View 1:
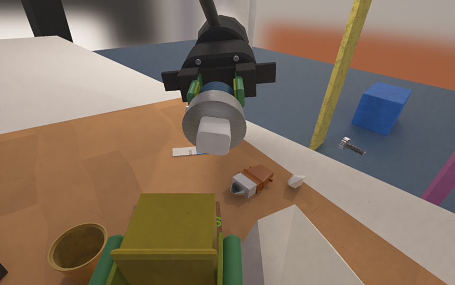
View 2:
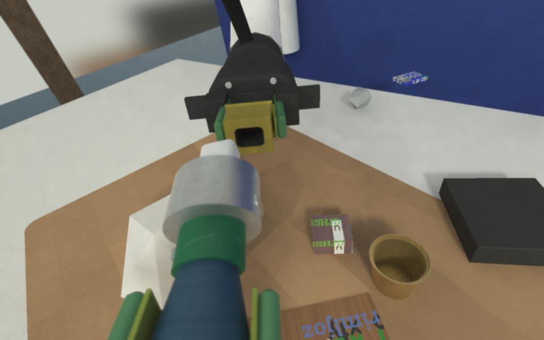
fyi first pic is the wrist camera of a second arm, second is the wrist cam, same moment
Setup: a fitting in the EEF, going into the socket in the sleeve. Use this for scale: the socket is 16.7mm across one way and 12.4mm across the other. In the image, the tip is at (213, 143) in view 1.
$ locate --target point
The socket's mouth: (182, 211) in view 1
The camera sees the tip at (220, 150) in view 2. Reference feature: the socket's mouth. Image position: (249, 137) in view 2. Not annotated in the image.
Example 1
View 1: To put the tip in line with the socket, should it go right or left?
left
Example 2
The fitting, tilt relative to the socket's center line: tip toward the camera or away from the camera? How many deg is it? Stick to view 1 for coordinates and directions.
toward, 12°
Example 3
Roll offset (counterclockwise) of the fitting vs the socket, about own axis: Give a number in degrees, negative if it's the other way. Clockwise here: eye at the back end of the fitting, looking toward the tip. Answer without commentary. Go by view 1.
9
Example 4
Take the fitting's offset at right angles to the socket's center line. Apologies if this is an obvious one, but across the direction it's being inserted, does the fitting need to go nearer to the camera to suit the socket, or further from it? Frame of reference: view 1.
further
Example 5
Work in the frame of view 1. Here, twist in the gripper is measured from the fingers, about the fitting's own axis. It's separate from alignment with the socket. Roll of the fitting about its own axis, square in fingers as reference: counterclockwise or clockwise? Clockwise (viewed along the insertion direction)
counterclockwise
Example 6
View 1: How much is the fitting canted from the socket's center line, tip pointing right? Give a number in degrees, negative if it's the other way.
-1
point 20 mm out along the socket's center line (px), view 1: (188, 174)
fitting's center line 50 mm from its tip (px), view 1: (216, 110)
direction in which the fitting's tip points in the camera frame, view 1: [0.02, 0.44, -0.90]
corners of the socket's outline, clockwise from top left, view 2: (233, 128), (262, 126), (264, 145), (237, 147)
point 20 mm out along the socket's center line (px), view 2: (248, 154)
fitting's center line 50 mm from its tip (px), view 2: (210, 247)
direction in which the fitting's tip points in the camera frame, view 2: [-0.06, -0.71, 0.70]
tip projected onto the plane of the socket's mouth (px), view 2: (227, 123)
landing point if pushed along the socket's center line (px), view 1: (208, 195)
